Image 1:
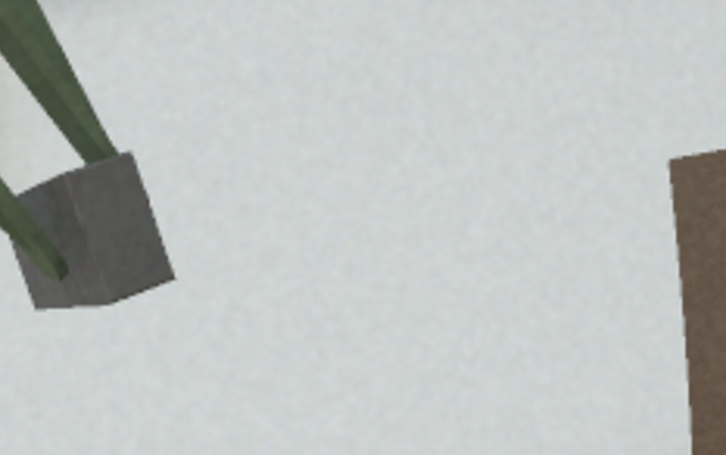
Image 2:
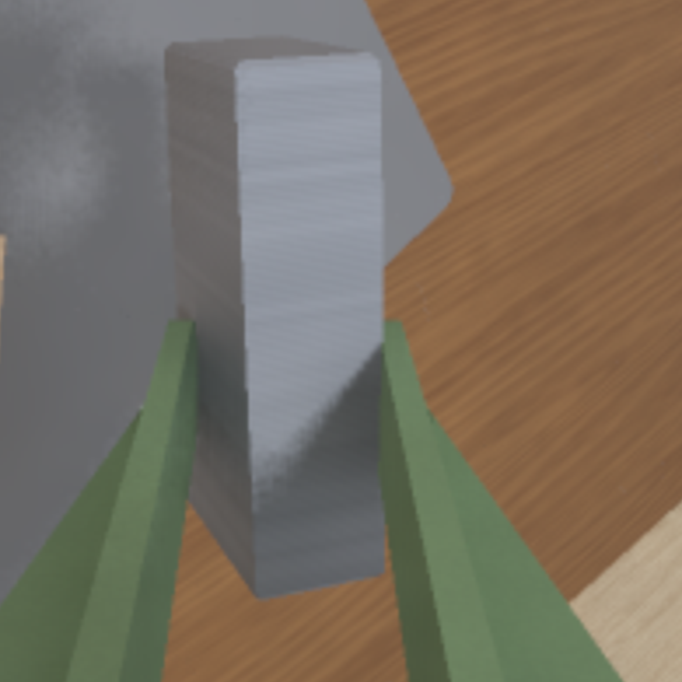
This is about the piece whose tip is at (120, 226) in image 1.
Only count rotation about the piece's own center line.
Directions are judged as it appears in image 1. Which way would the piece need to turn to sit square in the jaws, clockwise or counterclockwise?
Counterclockwise
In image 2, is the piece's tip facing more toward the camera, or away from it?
Away
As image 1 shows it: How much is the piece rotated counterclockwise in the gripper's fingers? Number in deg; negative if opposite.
-20
